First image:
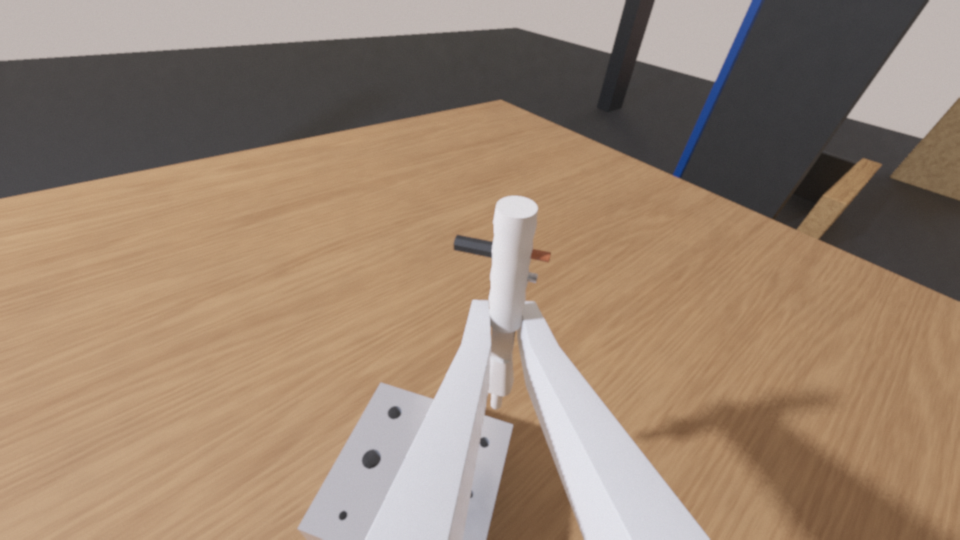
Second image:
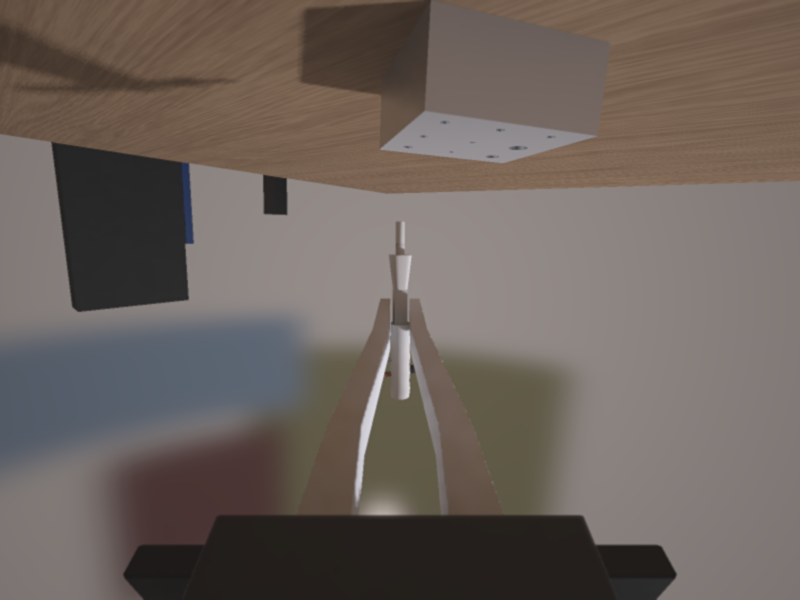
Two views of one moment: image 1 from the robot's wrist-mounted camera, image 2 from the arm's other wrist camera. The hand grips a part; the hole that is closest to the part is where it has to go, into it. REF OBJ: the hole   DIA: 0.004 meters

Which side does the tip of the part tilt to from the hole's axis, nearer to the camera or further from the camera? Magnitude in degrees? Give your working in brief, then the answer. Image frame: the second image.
Tip at (399,221)
50 mm back along its center line: (399,339)
If it were straight, that would be at (394,338)
The difference has a component of 0.0 px nearer to the camera
At about 0.68 px/mm, that's 0.0 / 0.68 = 0.0 mm
Its rear end leans asin(0.0 / 50) = 0° that way
=> 0 degrees
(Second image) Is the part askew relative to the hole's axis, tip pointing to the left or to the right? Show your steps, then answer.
Tip at (399,221)
50 mm back along its center line: (399,339)
If it were straight, that would be at (394,338)
The difference has a component of 5.5 px to the right
At about 2.3 px/mm, that's 5.5 / 2.3 = 2.4 mm
Its rear end leans asin(2.4 / 50) = 3° that way, so its tip points to the left
=> Left
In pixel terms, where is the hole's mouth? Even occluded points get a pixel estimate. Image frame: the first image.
(484,442)
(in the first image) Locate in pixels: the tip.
(496,404)
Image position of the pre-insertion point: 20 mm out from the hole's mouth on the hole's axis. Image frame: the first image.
(488,416)
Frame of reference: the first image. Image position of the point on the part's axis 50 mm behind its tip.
(507,299)
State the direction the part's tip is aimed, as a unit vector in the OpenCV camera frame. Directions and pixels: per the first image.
[-0.02, 0.75, 0.66]
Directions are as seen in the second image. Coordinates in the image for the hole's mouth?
(407,147)
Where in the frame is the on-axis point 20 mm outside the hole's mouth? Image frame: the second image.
(405,199)
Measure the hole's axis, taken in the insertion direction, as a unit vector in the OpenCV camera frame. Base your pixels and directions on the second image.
[0.05, -0.98, -0.19]
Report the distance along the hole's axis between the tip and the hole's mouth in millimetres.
28.9 mm
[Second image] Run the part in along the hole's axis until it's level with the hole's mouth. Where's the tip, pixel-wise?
(403,146)
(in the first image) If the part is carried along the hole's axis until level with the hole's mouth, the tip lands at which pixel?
(488,442)
